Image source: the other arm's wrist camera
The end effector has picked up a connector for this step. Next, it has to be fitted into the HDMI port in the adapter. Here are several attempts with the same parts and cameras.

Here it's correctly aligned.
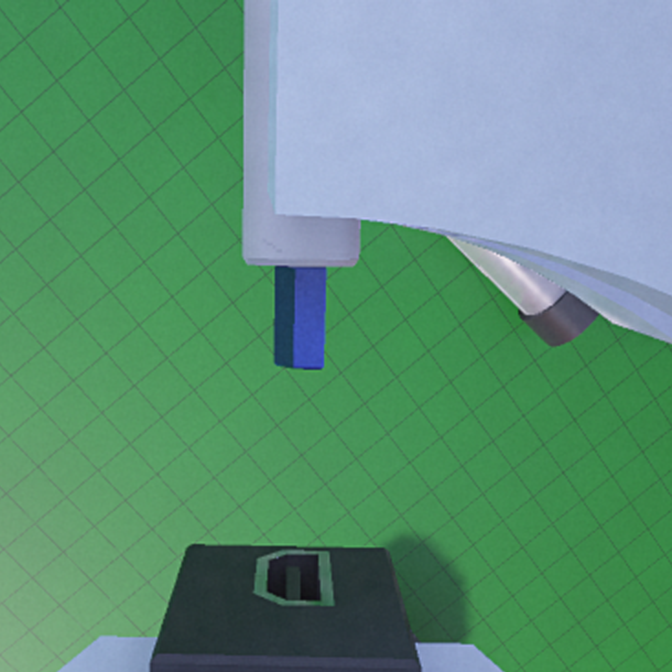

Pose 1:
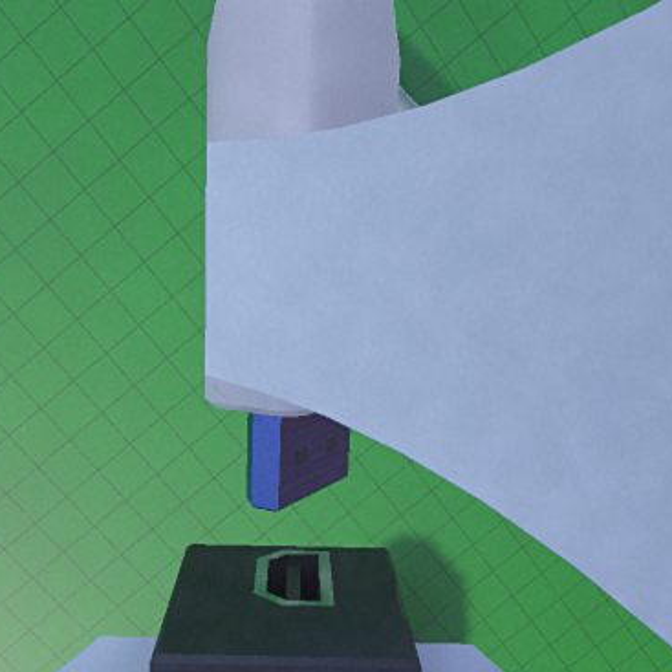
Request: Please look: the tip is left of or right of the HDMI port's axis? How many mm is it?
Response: 0.2 mm left
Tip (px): (293, 490)
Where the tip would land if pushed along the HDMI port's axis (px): (291, 593)
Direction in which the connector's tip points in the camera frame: [-0.03, 0.94, 0.33]

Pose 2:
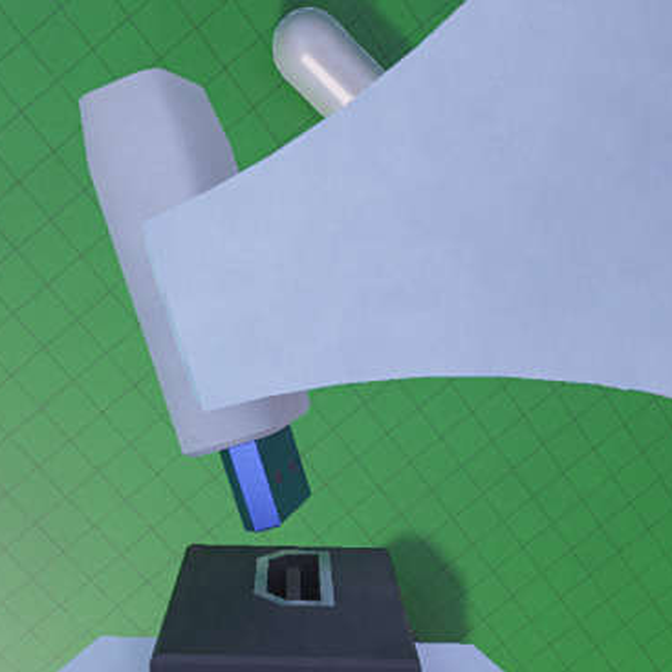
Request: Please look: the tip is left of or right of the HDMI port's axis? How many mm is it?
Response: 1.7 mm left
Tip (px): (277, 515)
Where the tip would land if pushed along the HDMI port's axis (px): (277, 559)
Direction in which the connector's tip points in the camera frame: [0.30, 0.94, 0.18]

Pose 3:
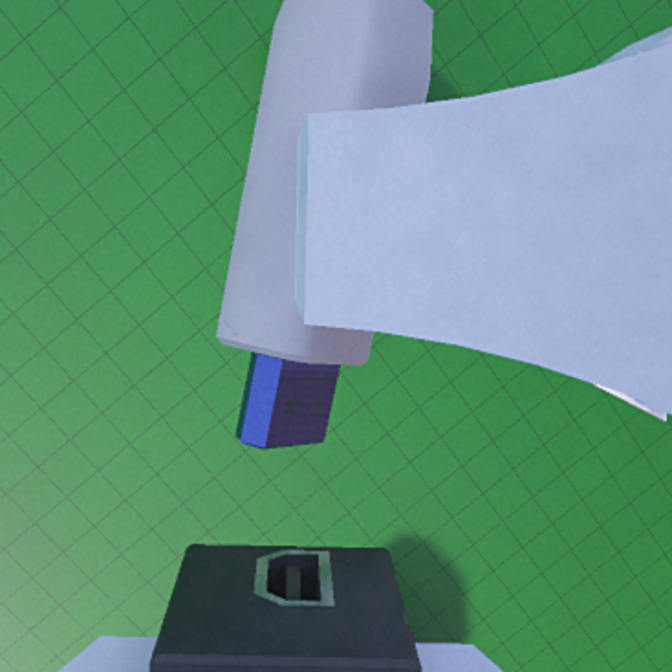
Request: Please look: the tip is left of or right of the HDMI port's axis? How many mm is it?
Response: 2.0 mm left
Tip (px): (276, 441)
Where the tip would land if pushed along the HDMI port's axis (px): (274, 558)
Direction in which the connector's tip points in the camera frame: [-0.20, 0.95, 0.24]

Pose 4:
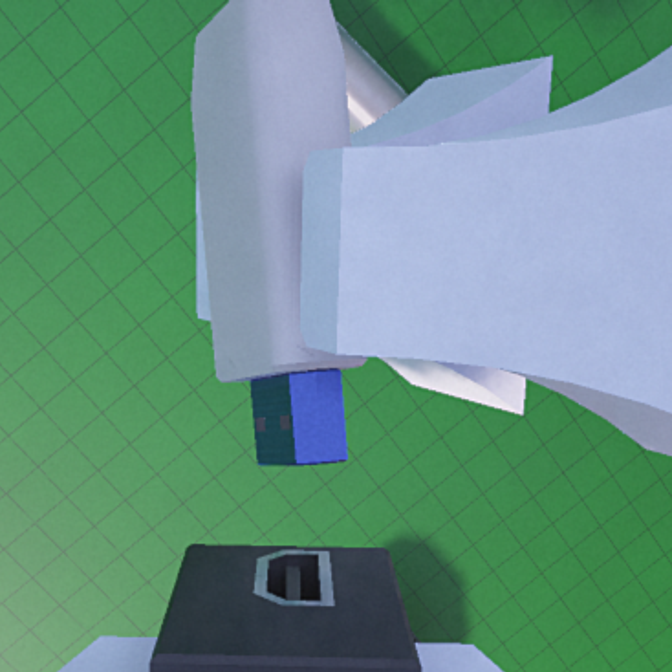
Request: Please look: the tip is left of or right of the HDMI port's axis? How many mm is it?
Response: 0.0 mm
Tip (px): (296, 463)
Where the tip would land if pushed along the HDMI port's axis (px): (294, 563)
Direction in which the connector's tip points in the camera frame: [0.09, 0.99, 0.12]

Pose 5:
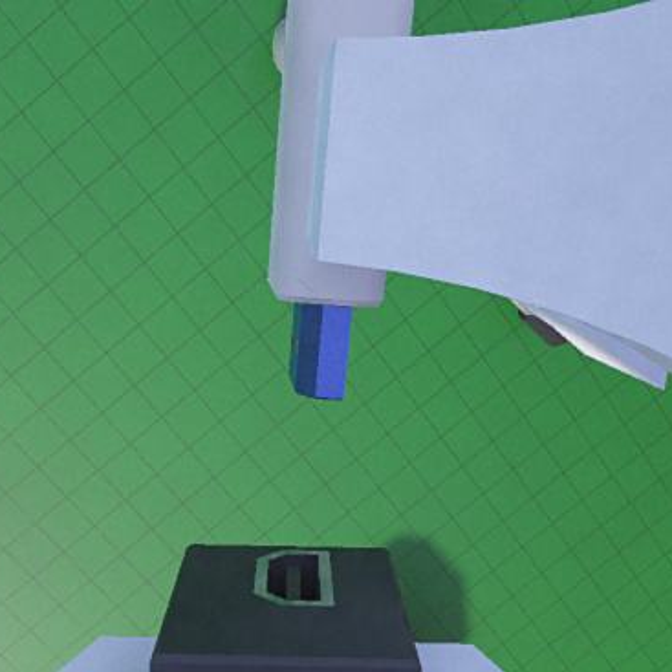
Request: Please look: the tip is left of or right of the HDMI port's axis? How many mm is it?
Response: 1.6 mm right
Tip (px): (313, 386)
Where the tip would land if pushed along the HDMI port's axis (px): (309, 560)
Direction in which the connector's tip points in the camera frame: [-0.07, 0.95, 0.31]
